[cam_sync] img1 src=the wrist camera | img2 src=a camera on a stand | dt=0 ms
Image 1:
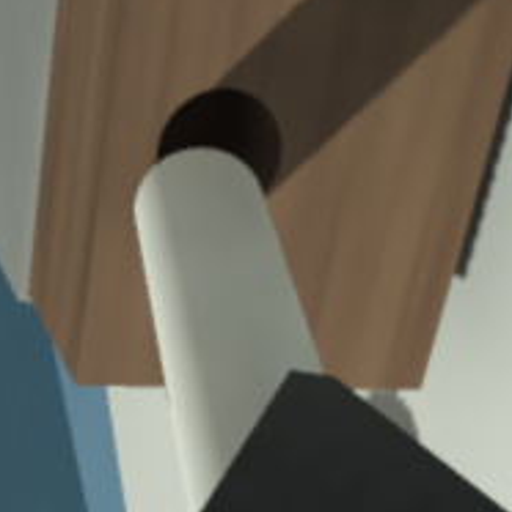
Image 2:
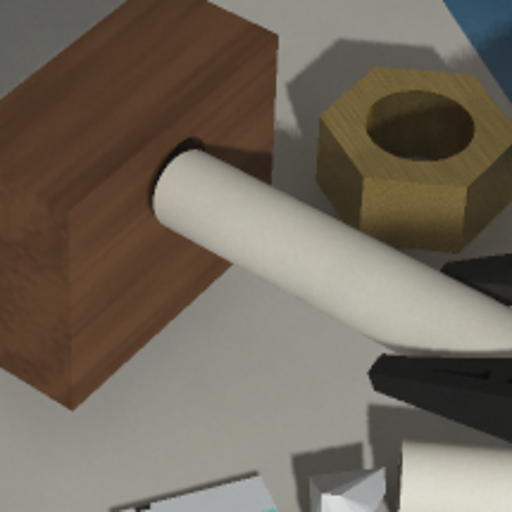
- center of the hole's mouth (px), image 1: x=220, y=154
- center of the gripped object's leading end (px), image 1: x=199, y=208
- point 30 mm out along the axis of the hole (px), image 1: x=305, y=240
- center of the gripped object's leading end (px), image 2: x=184, y=188
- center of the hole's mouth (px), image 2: x=178, y=175
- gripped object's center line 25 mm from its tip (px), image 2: x=275, y=237
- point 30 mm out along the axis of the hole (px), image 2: x=302, y=241
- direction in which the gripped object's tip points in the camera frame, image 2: [-0.61, -0.32, 0.72]
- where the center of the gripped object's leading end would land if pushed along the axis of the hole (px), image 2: x=161, y=176
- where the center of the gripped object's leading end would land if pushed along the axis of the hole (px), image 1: x=186, y=193
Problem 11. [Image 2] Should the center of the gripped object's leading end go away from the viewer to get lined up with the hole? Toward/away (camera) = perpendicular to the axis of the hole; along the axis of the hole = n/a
yes
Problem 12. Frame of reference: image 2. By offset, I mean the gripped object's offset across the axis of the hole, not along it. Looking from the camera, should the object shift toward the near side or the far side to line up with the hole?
Far side
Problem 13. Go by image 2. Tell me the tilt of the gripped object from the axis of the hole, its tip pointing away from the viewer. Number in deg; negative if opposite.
12.8
